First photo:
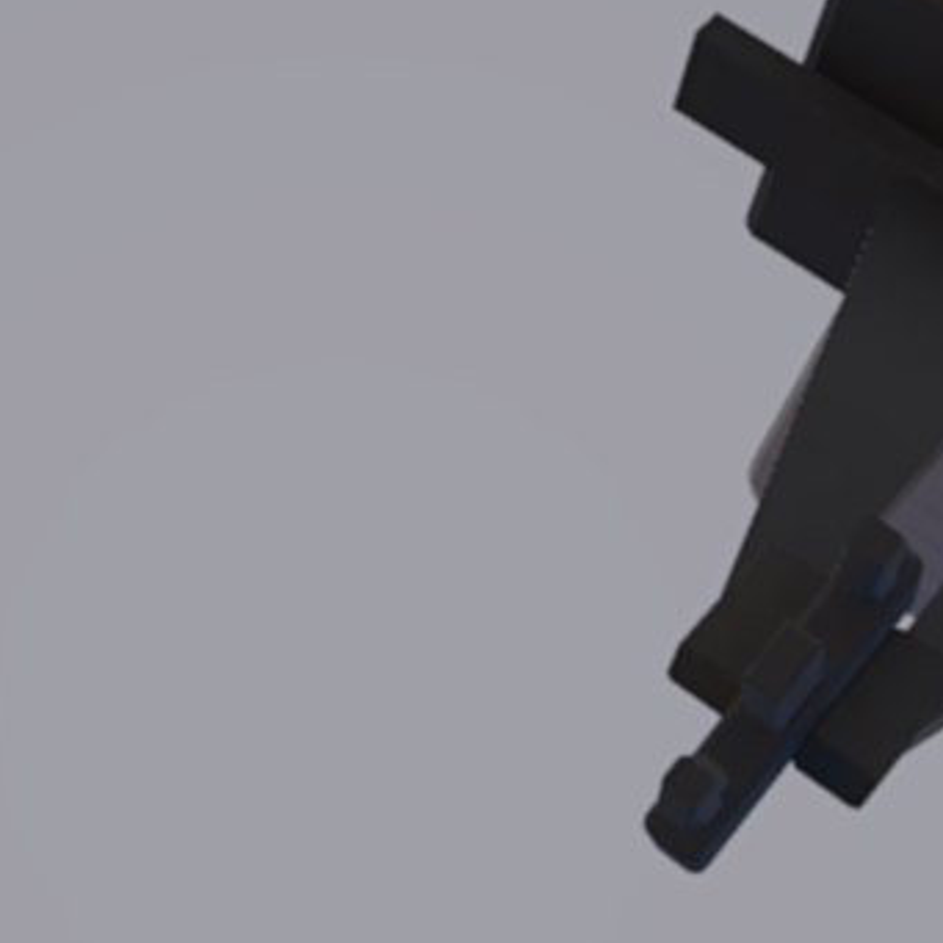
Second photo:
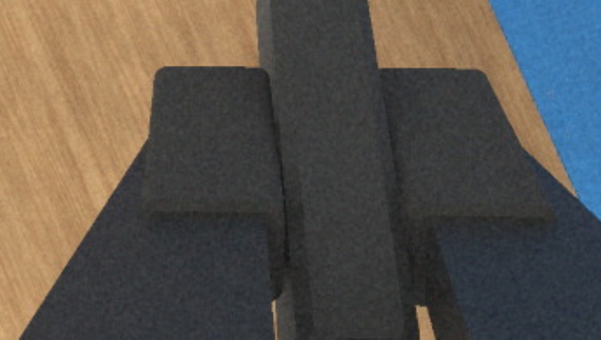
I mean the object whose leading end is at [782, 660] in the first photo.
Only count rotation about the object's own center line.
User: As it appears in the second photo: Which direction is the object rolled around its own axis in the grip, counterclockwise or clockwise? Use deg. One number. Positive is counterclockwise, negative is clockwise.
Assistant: 1

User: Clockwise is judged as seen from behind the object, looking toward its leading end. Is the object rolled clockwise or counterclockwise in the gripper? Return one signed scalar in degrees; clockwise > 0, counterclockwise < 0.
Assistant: -1

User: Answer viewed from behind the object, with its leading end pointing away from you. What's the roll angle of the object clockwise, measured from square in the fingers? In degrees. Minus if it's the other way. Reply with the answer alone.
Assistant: -1
